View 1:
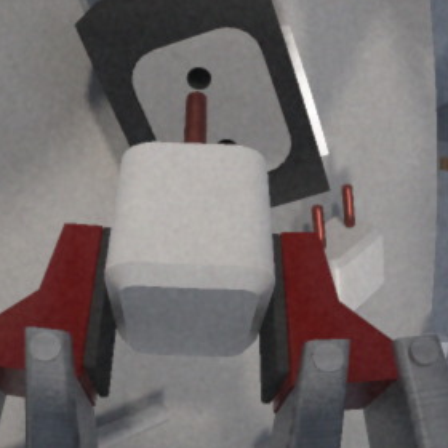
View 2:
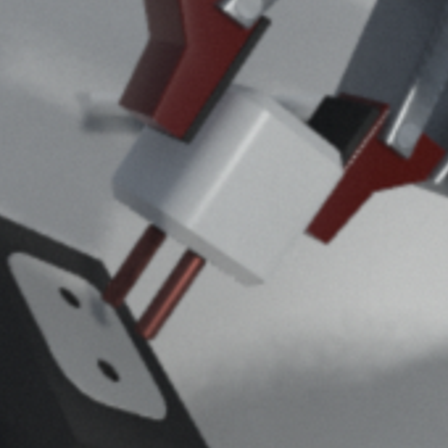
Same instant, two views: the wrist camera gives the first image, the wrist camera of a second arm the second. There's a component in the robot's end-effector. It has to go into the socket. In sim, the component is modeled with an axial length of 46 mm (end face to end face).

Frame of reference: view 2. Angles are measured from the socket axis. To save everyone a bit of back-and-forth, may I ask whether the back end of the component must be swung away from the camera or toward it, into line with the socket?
Toward
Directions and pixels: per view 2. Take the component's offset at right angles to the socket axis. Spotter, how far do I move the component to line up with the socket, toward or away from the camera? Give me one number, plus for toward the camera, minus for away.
+2.4 mm
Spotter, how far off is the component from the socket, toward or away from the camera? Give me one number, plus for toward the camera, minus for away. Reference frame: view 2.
-2.4 mm
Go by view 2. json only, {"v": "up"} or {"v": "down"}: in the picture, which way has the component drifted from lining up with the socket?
{"v": "down"}
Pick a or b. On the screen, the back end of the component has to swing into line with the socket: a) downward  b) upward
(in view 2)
a
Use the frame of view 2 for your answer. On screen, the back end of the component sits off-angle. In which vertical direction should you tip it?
Down
